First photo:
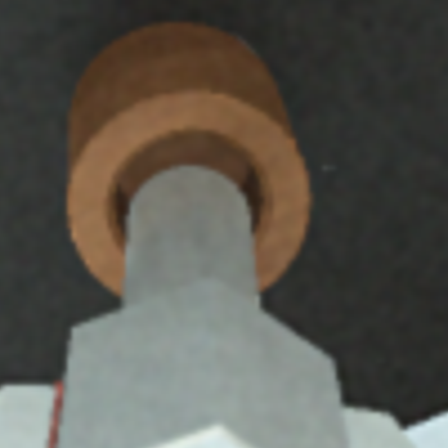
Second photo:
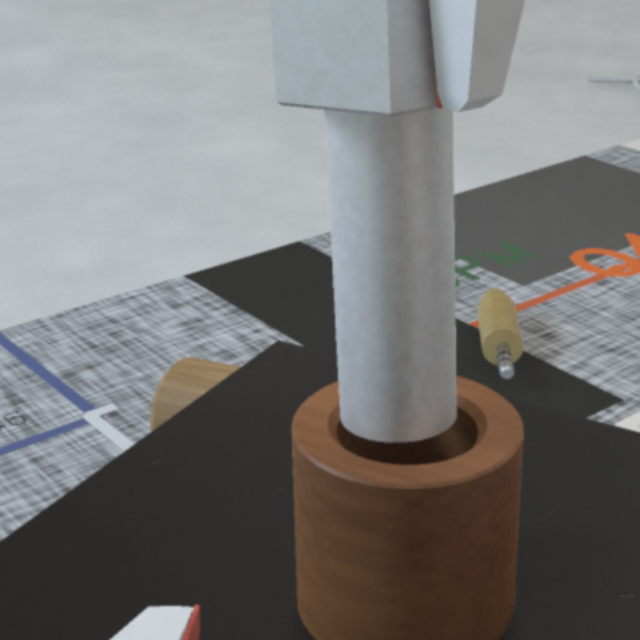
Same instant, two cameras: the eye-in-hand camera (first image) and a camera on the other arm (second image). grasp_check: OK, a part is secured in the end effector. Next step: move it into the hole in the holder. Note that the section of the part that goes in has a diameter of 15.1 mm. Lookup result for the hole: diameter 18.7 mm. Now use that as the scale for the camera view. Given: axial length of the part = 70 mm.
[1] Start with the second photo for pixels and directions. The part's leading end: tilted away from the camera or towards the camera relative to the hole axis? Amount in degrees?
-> 3° towards
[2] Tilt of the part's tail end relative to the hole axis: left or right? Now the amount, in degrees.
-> 2° left
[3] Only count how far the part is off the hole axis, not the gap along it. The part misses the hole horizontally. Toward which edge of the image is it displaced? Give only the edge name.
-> left
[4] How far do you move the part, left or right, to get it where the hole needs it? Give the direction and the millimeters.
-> 1 mm right
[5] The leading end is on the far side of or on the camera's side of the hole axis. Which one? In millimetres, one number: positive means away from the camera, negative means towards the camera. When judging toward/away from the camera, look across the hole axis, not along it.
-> -1
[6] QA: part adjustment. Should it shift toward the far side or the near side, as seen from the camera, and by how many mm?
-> Far side, 1 mm
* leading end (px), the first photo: (189, 222)
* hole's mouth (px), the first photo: (189, 207)
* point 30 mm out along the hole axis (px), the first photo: (208, 323)
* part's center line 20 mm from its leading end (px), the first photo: (190, 297)
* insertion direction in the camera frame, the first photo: [0.00, -0.29, 0.96]
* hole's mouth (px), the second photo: (407, 422)
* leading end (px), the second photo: (398, 414)
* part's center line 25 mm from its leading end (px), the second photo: (392, 233)
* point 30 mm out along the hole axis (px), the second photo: (409, 208)
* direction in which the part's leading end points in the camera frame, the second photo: [0.04, 0.92, 0.38]
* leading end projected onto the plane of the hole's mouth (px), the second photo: (398, 425)
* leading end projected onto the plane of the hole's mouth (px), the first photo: (188, 217)
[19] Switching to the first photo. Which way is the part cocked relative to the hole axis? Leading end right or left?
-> right
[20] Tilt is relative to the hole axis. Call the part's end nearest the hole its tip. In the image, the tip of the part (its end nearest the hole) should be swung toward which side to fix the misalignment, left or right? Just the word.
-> left
